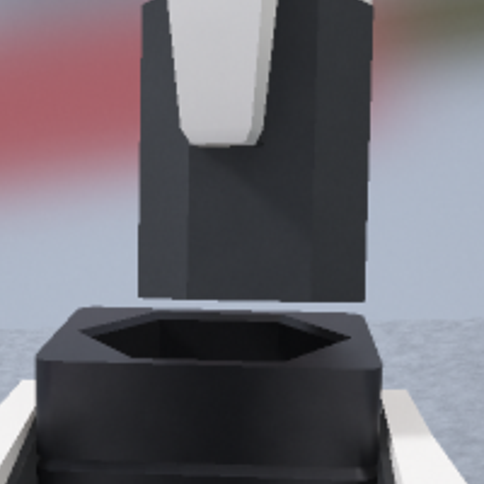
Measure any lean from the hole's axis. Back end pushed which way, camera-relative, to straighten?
Toward the camera.
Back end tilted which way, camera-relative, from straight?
Away from the camera.
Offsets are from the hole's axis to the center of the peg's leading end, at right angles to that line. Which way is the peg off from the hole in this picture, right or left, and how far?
Right, 4.9 mm
